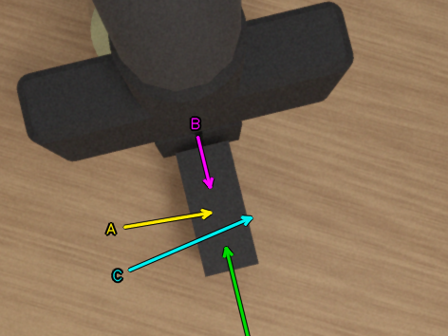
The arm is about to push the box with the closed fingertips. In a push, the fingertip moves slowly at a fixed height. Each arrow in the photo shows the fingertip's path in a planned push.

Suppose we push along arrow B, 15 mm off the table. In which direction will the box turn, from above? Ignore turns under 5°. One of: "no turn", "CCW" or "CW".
no turn
